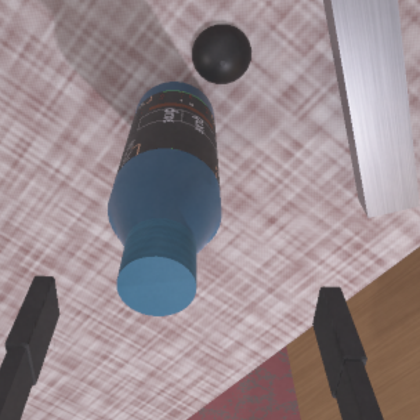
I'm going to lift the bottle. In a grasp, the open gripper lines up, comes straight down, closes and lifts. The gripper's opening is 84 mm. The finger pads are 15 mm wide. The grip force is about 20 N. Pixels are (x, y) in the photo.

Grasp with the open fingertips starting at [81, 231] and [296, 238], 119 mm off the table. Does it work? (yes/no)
yes
